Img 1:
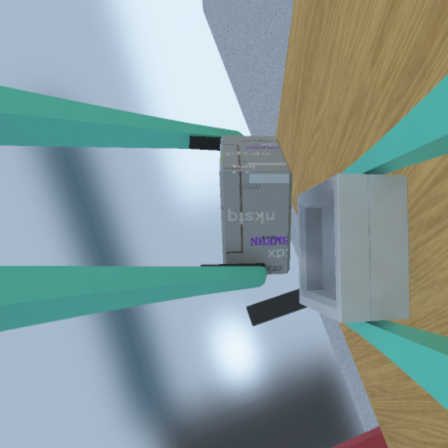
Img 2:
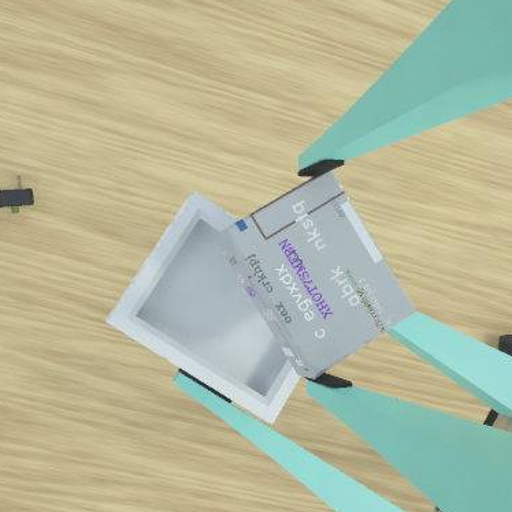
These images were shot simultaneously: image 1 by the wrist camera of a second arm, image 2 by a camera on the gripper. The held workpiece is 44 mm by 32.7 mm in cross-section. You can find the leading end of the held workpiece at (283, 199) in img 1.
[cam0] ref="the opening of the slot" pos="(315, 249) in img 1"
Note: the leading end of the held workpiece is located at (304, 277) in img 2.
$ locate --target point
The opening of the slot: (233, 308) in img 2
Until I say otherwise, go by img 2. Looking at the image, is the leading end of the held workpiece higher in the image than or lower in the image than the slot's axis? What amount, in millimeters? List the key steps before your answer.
Leading end at (304, 277), slot at (233, 308)
Gap along the axis ≈ 13.4 mm
Pushed straight in, it lands at (290, 279)
Its miss has a component of 29.1 px up in the image
Scale that way ≈ 3.32 px/mm
Offset = 29.1 / 3.32 = 8.8 mm
=> Higher, 8.8 mm

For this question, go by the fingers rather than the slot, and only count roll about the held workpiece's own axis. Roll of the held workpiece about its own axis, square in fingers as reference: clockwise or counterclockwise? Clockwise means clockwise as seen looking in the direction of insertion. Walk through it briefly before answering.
Across its leading end, its midline runs from (265, 214) to (342, 340)
Square in the fingers, that would run from (300, 204) to (308, 351)
So it's rolled about 29° counterclockwise
=> Counterclockwise

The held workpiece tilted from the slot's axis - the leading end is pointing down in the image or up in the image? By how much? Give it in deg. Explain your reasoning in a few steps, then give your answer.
Leading end at (304, 277)
20 mm back along its center line: (322, 271)
If it were straight, that would be at (328, 274)
The difference has a component of 3.0 px up in the image
At about 3.91 px/mm, that's 3.0 / 3.91 = 0.8 mm
Its back end leans asin(0.8 / 20) = 2° that way, so its leading end points down in the image
=> Down, 2°

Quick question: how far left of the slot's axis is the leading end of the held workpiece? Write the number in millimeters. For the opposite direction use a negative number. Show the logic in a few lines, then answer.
Leading end at (304, 277), slot at (233, 308)
Gap along the axis ≈ 13.4 mm
Pushed straight in, it lands at (290, 279)
Its miss has a component of 56.9 px right
Scale that way ≈ 3.23 px/mm
Offset = 56.9 / 3.23 = 17.6 mm
=> -17.6

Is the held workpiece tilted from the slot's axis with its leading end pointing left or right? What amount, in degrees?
Right, 4°

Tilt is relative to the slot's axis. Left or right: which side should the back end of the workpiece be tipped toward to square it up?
Right

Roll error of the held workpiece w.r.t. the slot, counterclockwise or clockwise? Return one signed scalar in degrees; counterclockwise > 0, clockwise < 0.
-26

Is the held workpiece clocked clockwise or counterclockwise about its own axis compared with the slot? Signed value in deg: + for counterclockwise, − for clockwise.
-26
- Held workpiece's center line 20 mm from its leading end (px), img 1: (222, 200)
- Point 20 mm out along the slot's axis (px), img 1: (260, 250)
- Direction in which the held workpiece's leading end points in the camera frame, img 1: [0.98, -0.03, 0.20]
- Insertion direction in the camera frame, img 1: [0.96, -0.03, 0.28]
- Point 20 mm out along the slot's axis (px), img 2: (249, 308)
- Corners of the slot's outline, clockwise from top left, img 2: (200, 217), (324, 301), (266, 397), (135, 315)
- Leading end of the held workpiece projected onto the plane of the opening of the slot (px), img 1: (321, 200)
